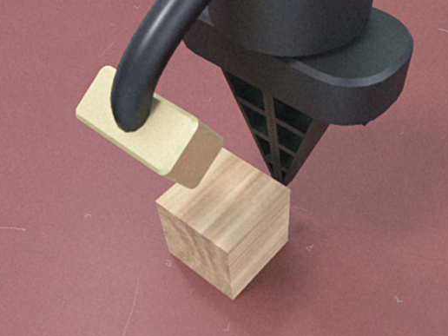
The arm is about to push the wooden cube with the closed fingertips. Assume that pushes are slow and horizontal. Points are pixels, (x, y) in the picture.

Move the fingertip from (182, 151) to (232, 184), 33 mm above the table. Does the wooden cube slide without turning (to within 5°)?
No
